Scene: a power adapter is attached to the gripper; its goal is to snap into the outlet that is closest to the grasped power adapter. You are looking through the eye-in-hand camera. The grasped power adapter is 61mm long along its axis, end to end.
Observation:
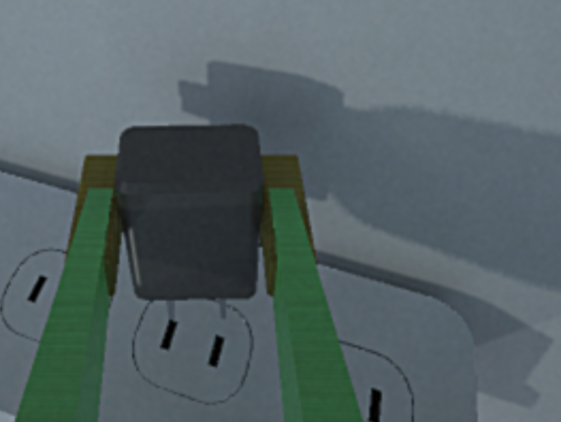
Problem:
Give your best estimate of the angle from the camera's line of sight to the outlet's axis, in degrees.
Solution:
22.2
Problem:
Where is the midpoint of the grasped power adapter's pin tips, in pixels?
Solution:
(197, 306)
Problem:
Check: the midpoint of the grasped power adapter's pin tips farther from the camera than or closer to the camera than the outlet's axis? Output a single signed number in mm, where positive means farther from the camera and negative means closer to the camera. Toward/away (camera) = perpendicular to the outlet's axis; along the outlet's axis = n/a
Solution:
3.9
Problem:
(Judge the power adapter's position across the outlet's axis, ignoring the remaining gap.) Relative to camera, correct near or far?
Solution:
Near
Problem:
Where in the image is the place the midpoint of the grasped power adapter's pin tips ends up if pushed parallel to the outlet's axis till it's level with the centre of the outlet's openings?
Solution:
(198, 325)
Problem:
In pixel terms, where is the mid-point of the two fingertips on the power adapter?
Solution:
(191, 171)
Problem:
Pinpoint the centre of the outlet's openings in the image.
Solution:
(192, 342)
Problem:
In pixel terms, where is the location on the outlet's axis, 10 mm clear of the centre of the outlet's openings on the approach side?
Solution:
(190, 324)
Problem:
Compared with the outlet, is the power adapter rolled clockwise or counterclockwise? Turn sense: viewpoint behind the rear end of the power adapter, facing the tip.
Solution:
counterclockwise
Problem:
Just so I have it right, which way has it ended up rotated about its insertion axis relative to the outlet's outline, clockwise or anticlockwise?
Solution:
Anticlockwise
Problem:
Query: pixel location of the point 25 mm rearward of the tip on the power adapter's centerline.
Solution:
(194, 252)
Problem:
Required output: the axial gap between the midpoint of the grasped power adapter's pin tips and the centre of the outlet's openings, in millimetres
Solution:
10.5
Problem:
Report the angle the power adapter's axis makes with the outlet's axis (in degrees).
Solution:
0.9
